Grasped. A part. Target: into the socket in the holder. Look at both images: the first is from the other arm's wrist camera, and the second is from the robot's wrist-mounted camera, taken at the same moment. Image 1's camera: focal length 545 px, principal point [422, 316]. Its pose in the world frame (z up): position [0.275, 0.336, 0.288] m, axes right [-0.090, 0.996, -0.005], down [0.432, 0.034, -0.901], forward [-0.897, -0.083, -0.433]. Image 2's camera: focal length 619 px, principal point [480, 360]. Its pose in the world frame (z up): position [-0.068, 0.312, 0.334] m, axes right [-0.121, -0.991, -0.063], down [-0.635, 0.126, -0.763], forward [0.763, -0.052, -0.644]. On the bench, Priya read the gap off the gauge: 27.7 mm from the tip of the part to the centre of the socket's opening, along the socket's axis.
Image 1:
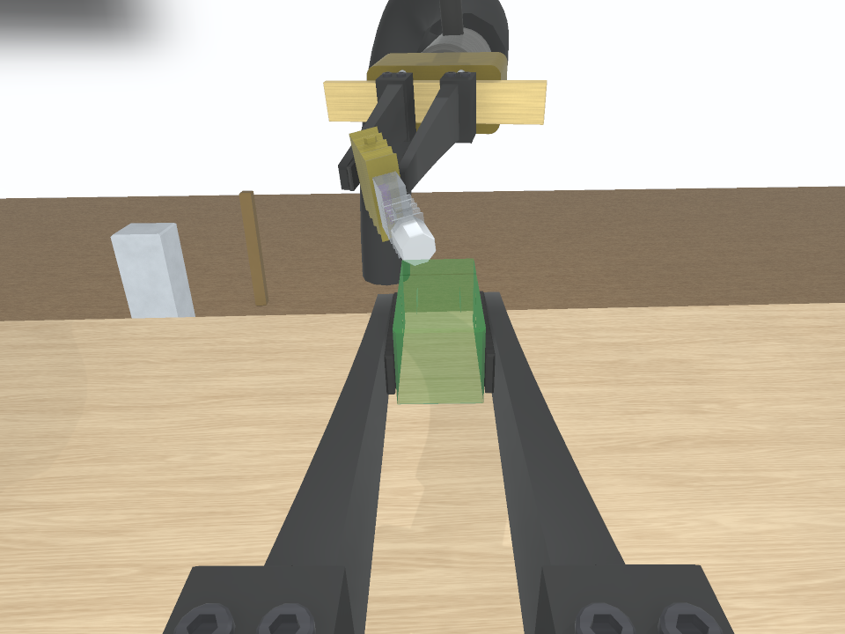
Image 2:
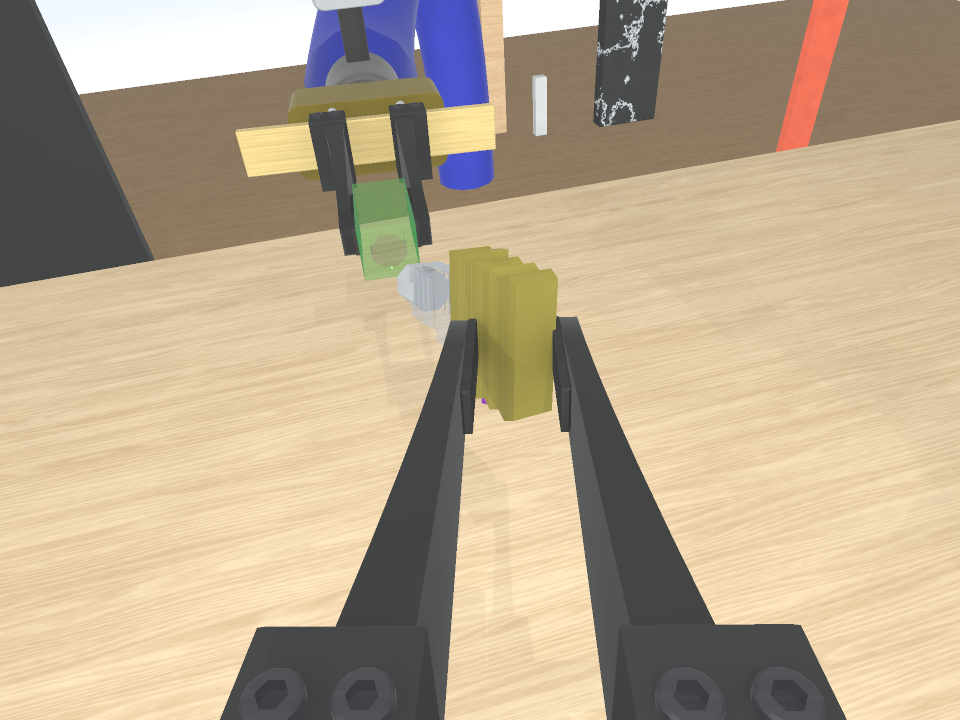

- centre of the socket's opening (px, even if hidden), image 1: [438, 291]
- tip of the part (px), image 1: [419, 250]
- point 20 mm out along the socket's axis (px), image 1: [438, 265]
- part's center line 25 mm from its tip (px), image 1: [398, 215]
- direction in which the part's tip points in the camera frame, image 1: [0.32, 0.61, -0.73]
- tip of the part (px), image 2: [414, 281]
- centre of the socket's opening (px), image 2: [389, 251]
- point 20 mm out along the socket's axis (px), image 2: [393, 279]
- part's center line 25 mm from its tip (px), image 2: [449, 302]
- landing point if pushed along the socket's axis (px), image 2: [406, 242]
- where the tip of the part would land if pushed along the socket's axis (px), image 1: [416, 283]

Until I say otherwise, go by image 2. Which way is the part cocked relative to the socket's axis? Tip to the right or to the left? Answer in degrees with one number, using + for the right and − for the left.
-20

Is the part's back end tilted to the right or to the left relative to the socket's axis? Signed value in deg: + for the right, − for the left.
20

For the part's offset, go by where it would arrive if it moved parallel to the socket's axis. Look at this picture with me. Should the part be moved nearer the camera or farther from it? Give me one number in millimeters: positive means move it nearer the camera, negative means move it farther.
-2 mm

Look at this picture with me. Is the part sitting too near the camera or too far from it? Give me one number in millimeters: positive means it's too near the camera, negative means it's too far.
+2 mm

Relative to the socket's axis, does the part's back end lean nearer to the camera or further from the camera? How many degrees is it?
nearer, 12°

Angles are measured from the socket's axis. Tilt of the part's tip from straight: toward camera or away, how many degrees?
Away, 12°

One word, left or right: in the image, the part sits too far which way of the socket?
right

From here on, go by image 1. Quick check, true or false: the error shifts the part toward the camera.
True

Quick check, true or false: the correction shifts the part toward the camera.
False
